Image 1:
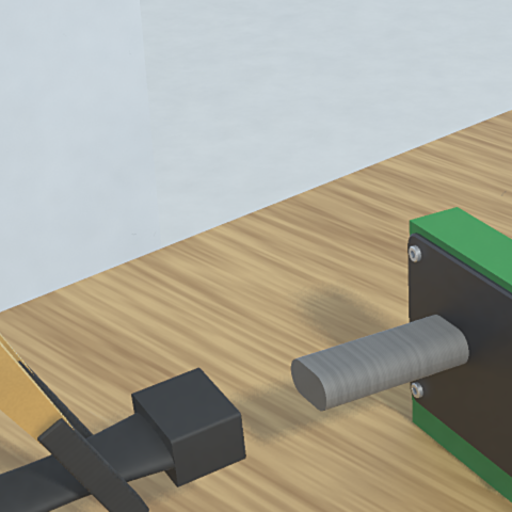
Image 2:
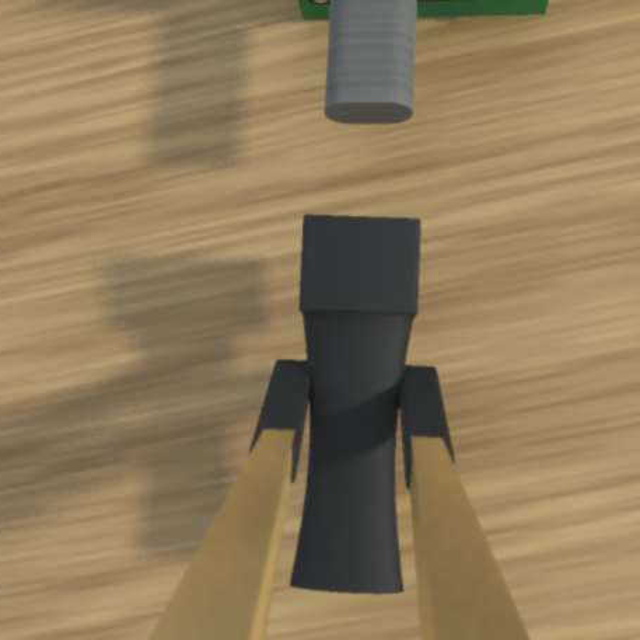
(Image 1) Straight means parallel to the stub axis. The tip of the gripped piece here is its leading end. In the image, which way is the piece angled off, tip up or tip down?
Tip up
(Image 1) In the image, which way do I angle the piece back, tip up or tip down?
Tip down
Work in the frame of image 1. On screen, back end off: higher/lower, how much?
Lower, 4°
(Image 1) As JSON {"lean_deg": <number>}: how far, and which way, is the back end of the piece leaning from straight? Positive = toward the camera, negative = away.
{"lean_deg": -3}
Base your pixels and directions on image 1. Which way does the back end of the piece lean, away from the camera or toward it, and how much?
Away from the camera, 3 degrees.
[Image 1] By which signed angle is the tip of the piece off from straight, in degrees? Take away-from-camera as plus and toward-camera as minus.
-3°
